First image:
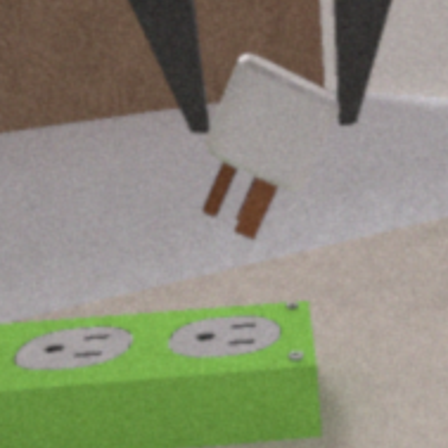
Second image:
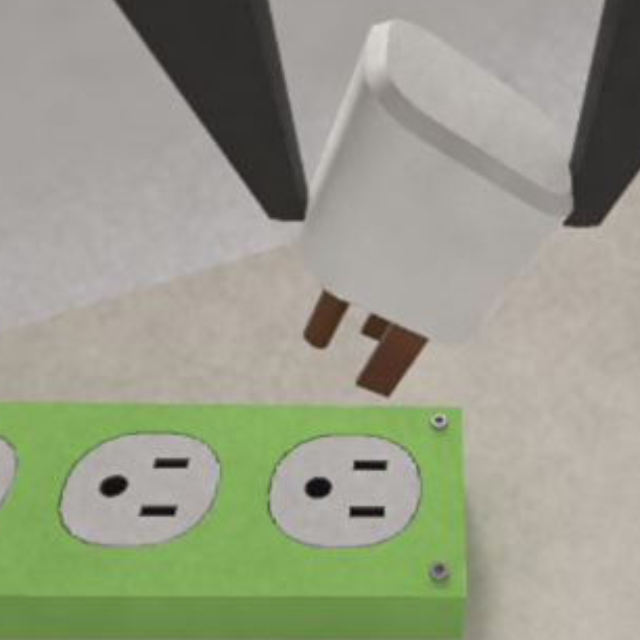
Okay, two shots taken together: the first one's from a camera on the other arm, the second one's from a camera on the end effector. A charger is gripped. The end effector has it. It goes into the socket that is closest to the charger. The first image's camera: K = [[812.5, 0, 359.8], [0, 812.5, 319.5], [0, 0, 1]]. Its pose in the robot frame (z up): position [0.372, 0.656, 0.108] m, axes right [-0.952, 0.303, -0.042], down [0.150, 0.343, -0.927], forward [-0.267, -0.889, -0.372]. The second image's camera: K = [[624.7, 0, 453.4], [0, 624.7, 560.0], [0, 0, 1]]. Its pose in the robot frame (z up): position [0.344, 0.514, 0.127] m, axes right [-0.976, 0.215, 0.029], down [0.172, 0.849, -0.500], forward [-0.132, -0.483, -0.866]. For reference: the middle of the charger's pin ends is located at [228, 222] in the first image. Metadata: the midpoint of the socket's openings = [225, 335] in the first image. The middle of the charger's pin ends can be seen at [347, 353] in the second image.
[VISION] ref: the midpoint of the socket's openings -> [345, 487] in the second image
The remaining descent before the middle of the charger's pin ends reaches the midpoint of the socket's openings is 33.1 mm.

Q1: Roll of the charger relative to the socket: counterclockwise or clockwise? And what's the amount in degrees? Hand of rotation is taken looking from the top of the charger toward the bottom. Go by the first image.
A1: 0 degrees

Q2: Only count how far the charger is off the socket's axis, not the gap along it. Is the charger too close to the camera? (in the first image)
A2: No.

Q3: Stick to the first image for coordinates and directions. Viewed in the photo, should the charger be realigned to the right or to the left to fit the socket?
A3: Left

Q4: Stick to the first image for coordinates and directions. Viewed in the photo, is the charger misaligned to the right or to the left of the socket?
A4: Right

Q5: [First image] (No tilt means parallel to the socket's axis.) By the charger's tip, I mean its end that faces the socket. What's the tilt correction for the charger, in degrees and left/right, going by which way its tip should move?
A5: 28° right

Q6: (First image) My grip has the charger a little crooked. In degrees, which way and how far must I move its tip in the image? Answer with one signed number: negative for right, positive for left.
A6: -28°

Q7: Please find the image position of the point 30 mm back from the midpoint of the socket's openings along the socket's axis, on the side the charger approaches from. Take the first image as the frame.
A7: [214, 238]

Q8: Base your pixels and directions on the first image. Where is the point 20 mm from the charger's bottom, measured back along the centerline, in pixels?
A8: [255, 160]

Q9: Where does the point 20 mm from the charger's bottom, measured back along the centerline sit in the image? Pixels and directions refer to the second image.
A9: [396, 266]

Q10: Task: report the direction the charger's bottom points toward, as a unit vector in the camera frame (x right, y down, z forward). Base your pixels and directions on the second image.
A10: [-0.50, 0.41, 0.76]

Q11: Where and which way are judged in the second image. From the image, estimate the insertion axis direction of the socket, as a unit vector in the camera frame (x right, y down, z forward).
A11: [-0.03, 0.50, 0.87]

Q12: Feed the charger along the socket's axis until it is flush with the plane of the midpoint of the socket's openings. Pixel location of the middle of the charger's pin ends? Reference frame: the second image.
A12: [364, 469]

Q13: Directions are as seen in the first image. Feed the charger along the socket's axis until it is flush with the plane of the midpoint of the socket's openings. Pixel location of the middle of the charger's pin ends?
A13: [239, 327]
